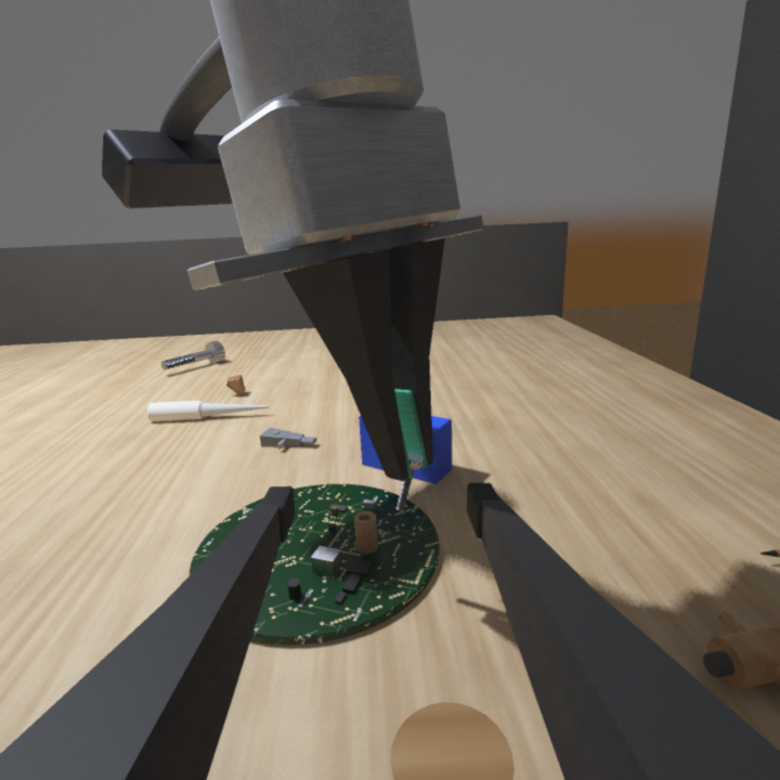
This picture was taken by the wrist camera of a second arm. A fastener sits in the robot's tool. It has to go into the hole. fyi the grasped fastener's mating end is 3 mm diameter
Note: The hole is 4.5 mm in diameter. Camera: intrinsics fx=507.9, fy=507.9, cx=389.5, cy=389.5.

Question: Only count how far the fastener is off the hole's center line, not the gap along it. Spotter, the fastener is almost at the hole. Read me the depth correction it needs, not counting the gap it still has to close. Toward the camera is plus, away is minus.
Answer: -18.2 mm

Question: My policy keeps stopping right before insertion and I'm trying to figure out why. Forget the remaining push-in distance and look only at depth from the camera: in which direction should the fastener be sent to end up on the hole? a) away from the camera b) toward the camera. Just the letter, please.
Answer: a

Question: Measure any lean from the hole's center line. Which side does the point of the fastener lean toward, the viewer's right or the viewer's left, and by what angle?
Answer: The viewer's left, 14°

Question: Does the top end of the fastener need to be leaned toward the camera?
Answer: No

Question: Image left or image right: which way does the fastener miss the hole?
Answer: Image right

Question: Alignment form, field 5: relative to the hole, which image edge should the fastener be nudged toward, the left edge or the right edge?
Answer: Left edge

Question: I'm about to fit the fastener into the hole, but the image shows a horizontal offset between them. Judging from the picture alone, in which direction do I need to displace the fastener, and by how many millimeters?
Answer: Left, 14.6 mm.
